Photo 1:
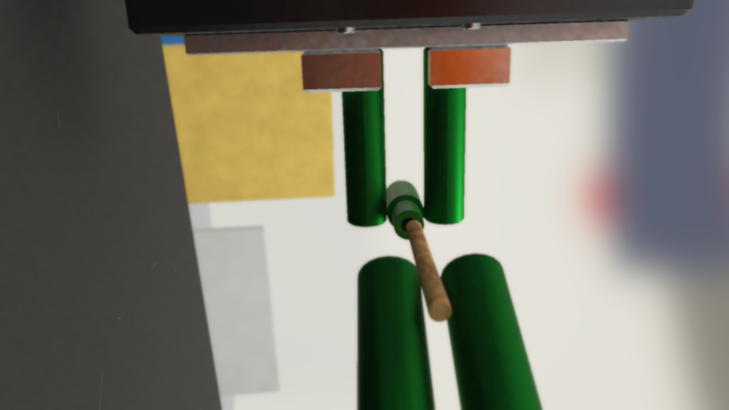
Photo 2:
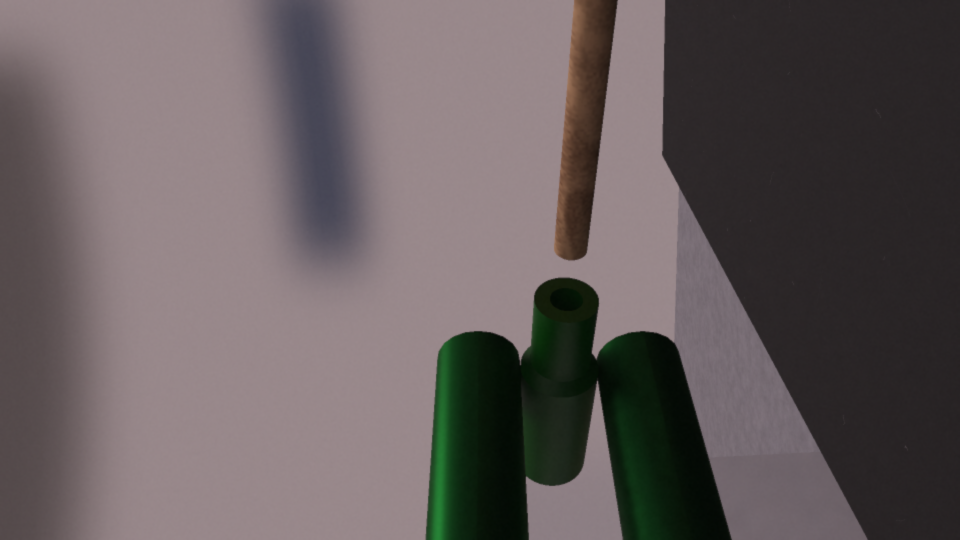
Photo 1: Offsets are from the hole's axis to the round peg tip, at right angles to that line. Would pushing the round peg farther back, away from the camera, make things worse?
No

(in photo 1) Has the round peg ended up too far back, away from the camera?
No

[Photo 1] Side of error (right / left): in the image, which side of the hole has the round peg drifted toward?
Right
